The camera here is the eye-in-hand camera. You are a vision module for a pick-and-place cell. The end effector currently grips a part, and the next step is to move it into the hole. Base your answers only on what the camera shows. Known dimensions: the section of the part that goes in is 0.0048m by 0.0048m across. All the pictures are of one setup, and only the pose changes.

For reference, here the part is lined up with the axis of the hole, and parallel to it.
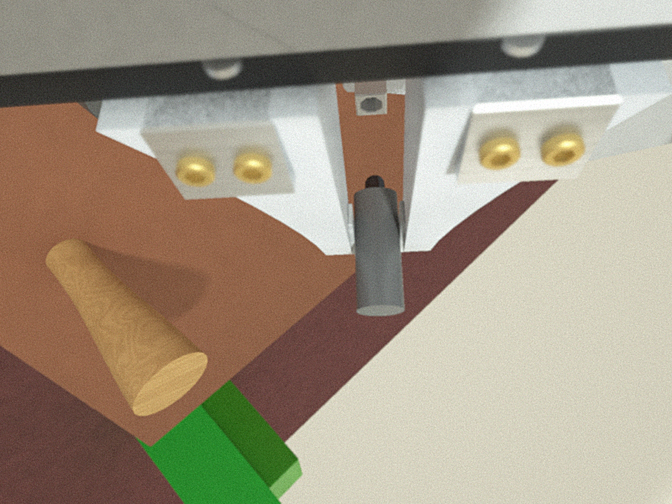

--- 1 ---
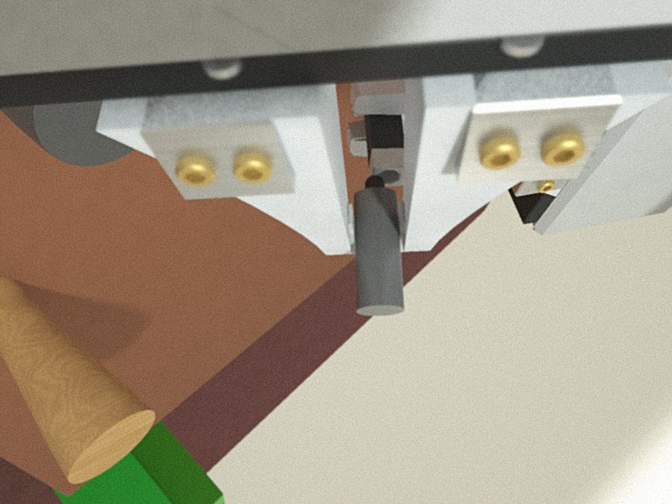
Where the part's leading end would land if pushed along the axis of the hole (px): (374, 178)

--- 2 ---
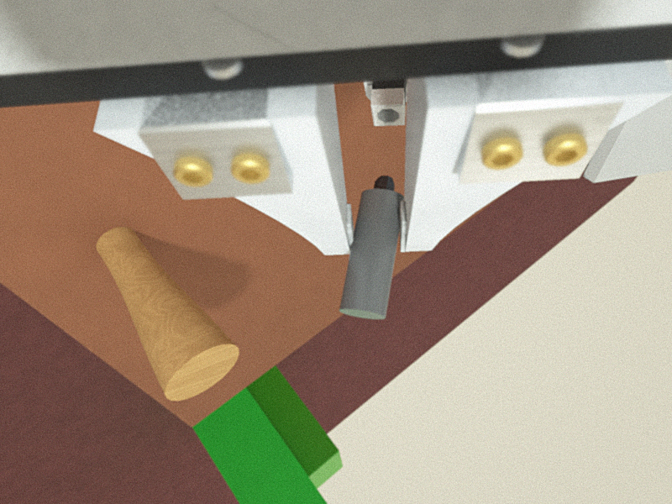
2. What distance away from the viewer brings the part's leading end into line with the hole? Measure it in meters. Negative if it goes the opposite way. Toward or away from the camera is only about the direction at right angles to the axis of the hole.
+0.0018
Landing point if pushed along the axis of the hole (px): (389, 112)

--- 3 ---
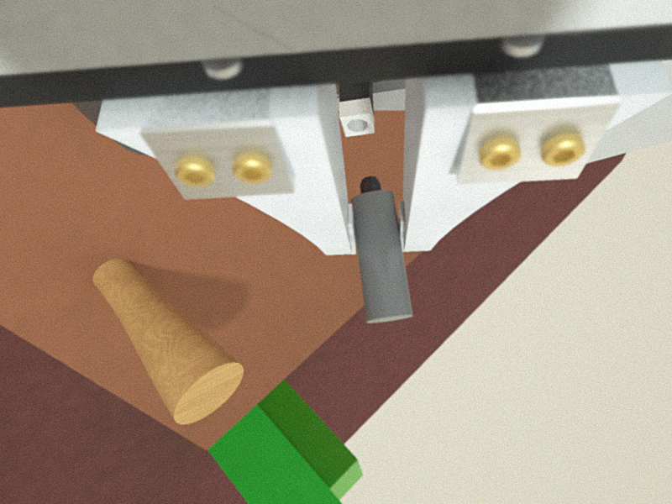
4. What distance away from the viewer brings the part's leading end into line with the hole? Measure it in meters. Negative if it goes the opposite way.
+0.0077
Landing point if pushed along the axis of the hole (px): (366, 107)
